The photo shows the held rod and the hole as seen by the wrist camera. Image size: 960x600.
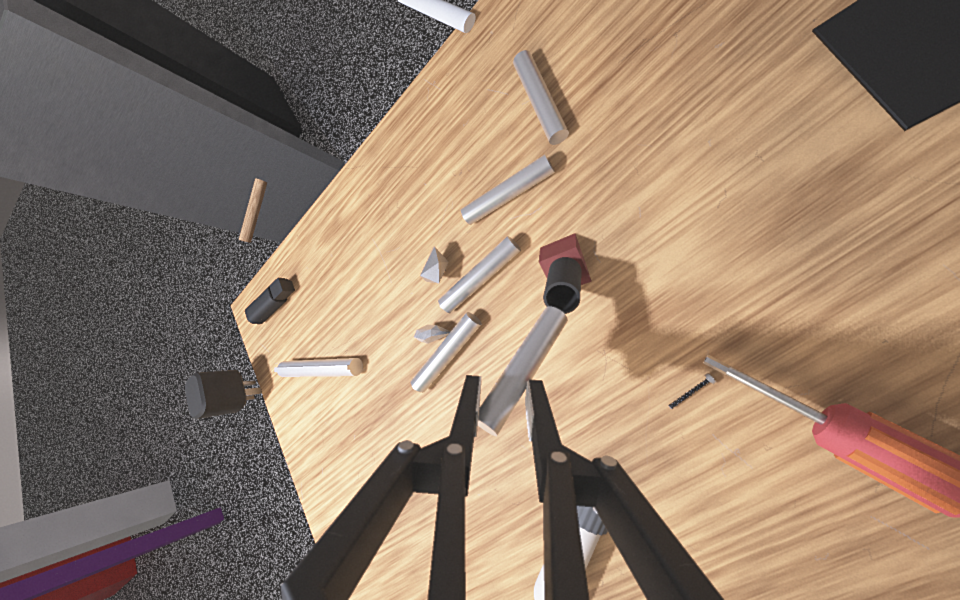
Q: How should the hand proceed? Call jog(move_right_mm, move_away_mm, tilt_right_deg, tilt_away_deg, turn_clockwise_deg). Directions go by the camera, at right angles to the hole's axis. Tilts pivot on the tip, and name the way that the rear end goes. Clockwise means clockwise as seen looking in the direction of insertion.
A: jog(1.6, -4.2, 21, -27, 0)
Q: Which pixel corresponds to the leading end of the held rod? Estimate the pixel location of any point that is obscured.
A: [556, 315]
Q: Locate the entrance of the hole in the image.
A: [561, 298]
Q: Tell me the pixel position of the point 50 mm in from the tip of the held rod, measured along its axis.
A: [502, 399]
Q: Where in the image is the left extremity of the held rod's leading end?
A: [544, 309]
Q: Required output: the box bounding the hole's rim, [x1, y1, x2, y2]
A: [546, 284, 577, 311]
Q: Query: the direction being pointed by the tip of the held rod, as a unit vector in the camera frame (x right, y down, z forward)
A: [0.55, -0.72, 0.42]
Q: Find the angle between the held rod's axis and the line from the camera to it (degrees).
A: 61 deg
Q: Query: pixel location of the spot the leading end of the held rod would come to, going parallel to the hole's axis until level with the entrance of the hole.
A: [557, 305]
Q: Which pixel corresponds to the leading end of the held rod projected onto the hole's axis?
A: [560, 308]
